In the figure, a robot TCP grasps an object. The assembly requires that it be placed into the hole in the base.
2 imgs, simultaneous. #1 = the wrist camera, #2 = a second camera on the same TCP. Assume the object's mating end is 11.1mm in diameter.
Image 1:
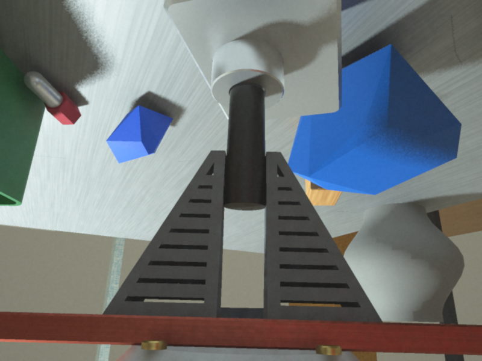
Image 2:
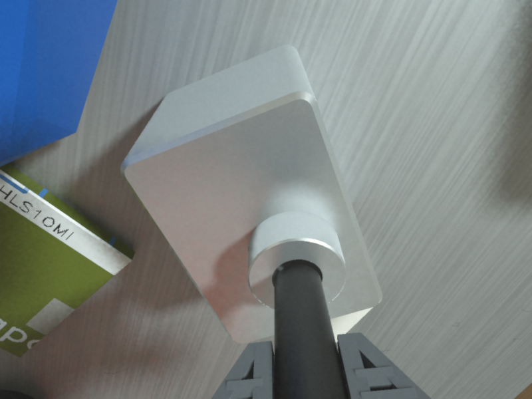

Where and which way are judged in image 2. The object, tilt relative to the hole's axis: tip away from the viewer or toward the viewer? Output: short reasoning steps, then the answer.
If it were straight, the object would be seen about 44° from end-on
It's seen about 38° from end-on
Its rear end leans 44 - 38 = 6° toward the viewer, so its tip points away from the viewer
So: Away
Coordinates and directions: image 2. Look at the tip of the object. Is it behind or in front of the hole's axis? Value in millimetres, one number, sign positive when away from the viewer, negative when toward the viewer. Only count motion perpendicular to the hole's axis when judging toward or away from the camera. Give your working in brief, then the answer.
Image 2: tip at (297, 283), hole at (297, 279)
Image 1: tip at (247, 93), hole at (247, 93)
Let g be the gap along the axis, d the offset away from image 2's camera, and s the offset to the right in image 2
s ≈ 0.0 mm
In image 2 it looks 1.0 mm out along the axis: 0.68 g + 0.73 d = 1.0
In image 1 it looks 0.1 mm out along the axis: 0.83 g - 0.56 d = 0.1
Solving: g = 0.6 mm, d = 0.8 mm
So: 0.8
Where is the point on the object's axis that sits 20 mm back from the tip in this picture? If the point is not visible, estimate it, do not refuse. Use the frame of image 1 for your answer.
(245, 156)
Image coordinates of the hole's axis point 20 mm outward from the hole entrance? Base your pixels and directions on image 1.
(245, 152)
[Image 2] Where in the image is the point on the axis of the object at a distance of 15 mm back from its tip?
(303, 333)
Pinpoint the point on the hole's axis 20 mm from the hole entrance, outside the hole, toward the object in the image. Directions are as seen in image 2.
(306, 355)
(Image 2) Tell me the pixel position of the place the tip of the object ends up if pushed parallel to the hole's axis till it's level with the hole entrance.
(297, 281)
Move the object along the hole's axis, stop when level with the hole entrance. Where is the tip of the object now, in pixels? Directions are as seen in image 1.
(247, 91)
